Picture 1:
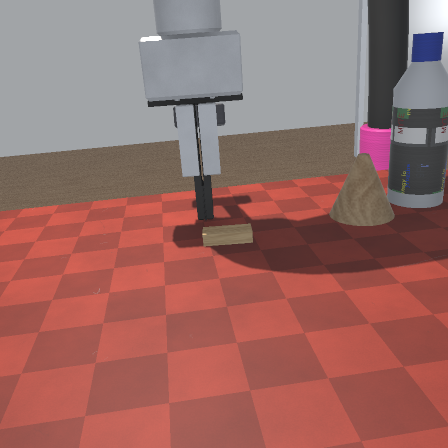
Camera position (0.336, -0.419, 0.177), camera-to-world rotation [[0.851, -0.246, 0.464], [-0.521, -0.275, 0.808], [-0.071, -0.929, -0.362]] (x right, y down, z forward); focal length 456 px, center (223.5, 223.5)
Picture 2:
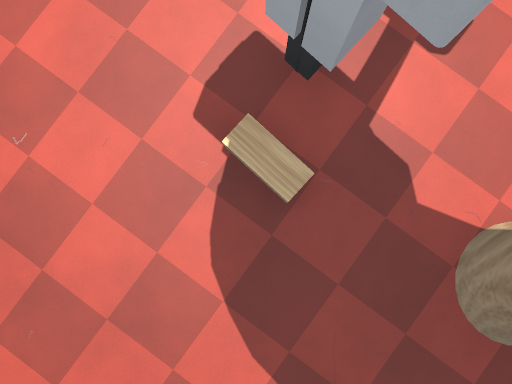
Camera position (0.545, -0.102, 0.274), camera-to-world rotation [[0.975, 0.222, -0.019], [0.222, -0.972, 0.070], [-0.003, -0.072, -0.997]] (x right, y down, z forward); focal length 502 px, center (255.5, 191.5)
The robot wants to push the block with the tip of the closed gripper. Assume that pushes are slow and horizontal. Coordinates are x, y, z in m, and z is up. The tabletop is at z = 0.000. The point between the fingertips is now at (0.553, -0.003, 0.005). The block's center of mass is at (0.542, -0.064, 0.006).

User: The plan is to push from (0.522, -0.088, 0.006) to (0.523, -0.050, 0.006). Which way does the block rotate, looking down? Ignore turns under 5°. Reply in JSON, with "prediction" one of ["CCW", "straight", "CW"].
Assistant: {"prediction": "CW"}
